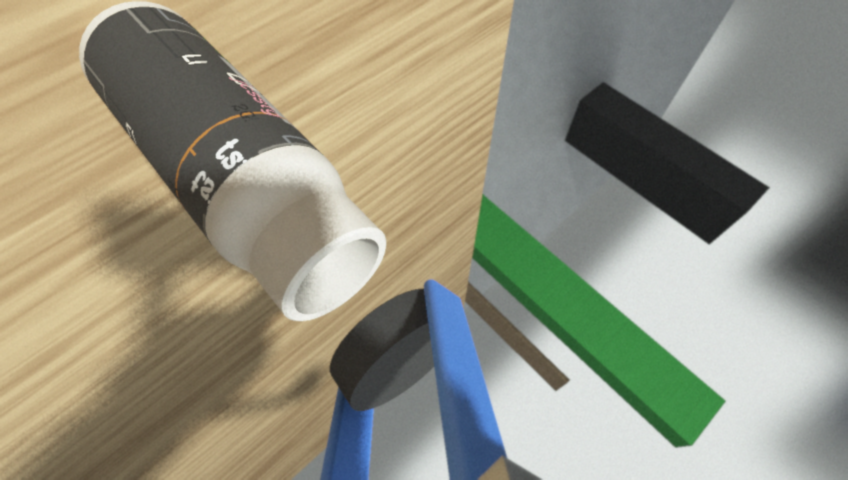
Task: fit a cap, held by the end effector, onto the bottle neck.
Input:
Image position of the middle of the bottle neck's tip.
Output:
(339, 277)
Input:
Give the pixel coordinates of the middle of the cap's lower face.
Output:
(386, 335)
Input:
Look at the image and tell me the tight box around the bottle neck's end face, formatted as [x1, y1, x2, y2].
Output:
[286, 231, 385, 320]
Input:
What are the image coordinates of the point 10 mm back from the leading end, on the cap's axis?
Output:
(405, 360)
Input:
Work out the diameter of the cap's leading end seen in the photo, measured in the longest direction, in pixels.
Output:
133
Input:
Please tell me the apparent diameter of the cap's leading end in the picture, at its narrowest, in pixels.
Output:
50
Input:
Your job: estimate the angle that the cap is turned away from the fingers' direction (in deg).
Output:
46
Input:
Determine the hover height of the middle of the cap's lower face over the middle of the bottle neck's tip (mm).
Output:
15
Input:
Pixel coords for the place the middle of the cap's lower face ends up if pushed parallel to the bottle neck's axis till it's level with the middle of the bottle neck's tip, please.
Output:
(356, 301)
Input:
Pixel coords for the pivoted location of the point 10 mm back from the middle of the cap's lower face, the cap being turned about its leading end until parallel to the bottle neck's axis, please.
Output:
(408, 359)
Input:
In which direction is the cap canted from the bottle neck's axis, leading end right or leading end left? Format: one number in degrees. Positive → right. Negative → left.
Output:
4
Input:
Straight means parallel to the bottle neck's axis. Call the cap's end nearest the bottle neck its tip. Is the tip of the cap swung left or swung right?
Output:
It's swung right.
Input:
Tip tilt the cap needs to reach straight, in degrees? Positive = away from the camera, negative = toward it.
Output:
-7°
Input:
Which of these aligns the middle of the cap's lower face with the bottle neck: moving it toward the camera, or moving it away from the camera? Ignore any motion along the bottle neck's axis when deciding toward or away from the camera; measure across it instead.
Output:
Toward
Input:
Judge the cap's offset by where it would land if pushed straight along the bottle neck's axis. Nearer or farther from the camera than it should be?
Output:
farther
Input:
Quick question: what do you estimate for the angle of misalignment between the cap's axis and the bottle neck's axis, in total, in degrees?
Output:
7
